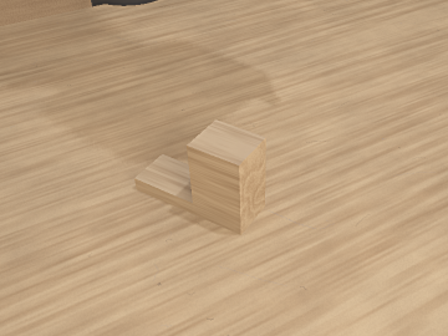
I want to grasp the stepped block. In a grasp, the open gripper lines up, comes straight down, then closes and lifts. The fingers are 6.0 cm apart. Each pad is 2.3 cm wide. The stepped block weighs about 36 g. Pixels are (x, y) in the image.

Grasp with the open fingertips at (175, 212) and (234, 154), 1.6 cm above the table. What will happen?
It's held firmly, and lifts cleanly.
